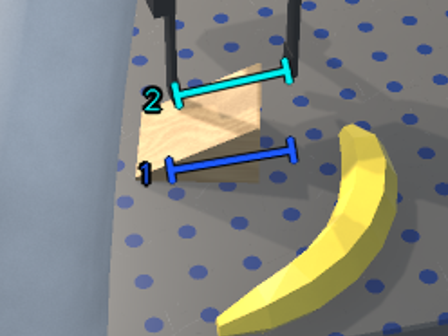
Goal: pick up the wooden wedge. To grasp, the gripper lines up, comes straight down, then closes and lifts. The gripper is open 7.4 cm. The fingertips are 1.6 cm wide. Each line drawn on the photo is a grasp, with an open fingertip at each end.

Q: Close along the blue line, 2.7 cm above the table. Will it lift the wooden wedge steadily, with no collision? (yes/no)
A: no
